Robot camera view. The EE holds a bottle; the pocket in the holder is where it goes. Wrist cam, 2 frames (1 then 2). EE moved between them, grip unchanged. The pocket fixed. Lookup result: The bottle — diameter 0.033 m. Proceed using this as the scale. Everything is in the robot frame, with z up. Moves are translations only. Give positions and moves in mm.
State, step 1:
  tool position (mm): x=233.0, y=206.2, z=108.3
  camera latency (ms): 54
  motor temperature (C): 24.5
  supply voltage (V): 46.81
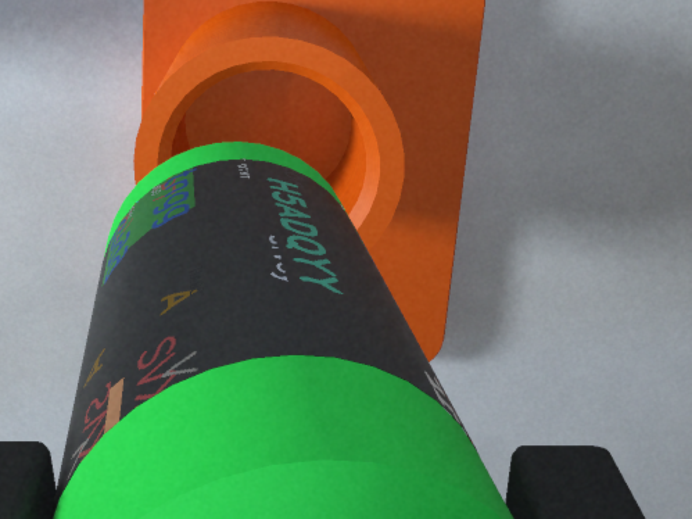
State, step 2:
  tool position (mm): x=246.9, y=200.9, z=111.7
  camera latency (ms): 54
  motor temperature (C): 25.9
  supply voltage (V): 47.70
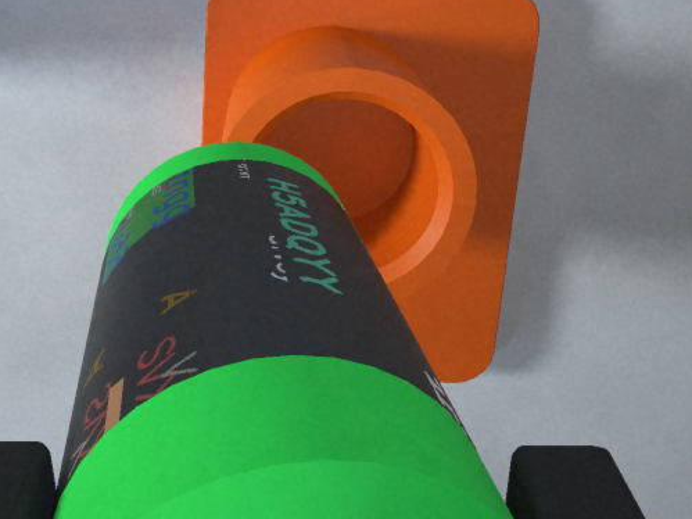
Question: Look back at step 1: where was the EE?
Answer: x=233.0, y=206.2, z=108.3
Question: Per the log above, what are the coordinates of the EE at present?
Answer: x=246.9, y=200.9, z=111.7
